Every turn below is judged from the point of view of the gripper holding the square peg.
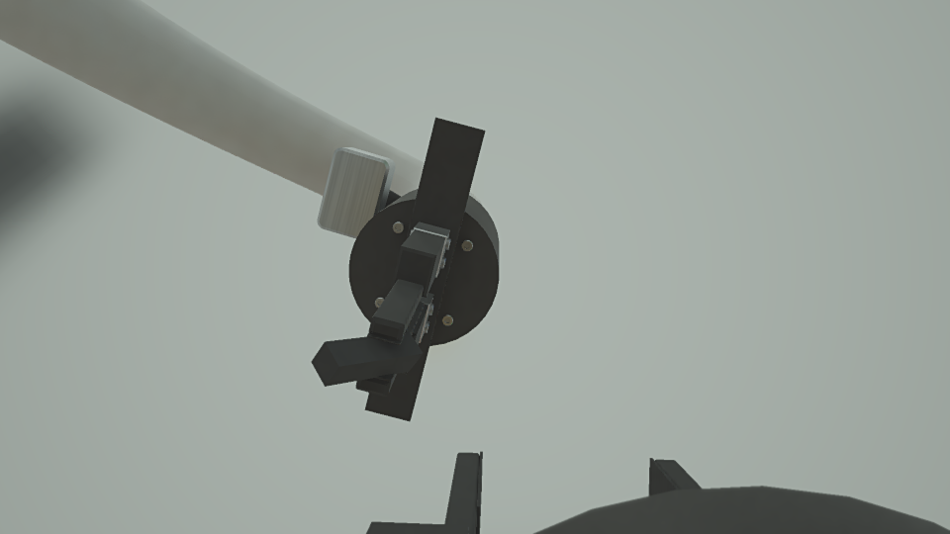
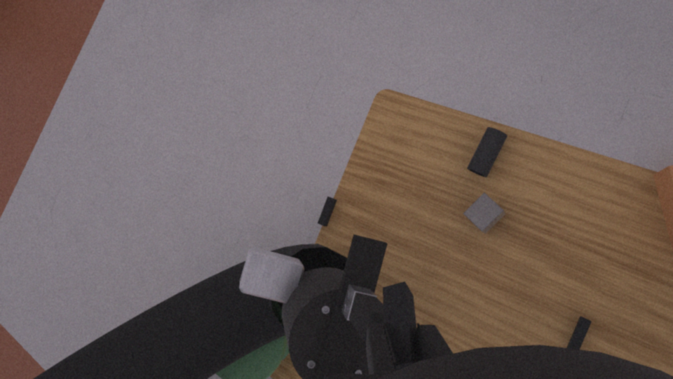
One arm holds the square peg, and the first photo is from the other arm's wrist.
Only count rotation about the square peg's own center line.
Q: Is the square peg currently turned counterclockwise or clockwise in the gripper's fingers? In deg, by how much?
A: 26.5° counterclockwise
